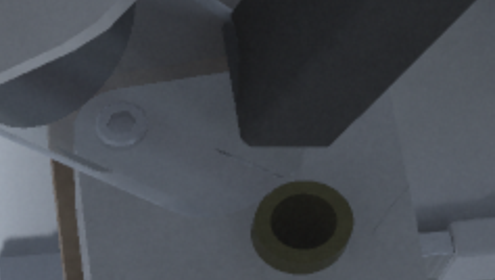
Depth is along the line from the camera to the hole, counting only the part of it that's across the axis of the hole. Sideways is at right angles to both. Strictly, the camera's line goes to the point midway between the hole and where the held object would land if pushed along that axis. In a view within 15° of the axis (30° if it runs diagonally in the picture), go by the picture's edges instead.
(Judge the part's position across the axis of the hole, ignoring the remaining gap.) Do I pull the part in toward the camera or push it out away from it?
Pull it in toward the camera, 1 mm.
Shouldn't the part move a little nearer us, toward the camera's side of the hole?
Yes
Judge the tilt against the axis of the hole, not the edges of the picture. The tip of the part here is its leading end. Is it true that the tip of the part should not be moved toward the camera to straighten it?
No
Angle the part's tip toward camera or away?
toward
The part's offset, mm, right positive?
-4 mm
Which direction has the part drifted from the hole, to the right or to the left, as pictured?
It has drifted to the left.
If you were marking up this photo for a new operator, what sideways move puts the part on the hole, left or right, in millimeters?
Right, 4 mm
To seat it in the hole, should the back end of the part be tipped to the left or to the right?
right
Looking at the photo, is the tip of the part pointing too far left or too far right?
It's pointing too far right.
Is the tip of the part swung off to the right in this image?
Yes.
